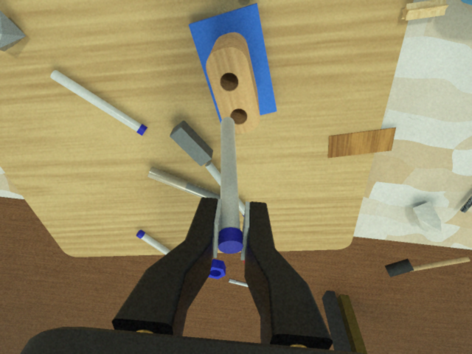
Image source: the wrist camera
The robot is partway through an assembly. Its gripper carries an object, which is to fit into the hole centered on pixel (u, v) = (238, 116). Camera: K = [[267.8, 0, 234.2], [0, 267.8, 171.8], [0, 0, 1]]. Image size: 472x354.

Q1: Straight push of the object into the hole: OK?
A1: No. Swing the object's rear end 4° left and 8° toward the camera, pivoting on its leading end. Move the object 7.0 mm right and 5.2 mm away from the camera. Then guide it straight in.
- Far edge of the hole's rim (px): (238,124)
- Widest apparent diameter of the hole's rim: 17 px
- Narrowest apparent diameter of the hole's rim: 16 px
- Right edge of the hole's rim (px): (247,117)
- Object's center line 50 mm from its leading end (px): (229,180)
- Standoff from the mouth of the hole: 20.4 mm
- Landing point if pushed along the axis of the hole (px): (229,108)
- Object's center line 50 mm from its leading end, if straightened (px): (221,169)
